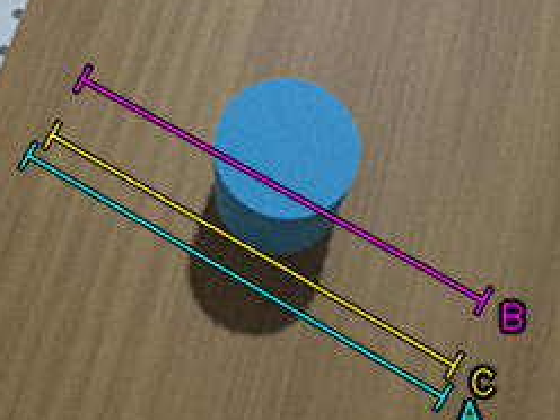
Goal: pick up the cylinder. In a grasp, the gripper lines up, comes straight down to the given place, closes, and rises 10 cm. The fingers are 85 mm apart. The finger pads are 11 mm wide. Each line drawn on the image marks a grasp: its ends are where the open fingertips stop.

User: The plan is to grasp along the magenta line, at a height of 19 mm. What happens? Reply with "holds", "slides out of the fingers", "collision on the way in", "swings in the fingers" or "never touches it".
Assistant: holds
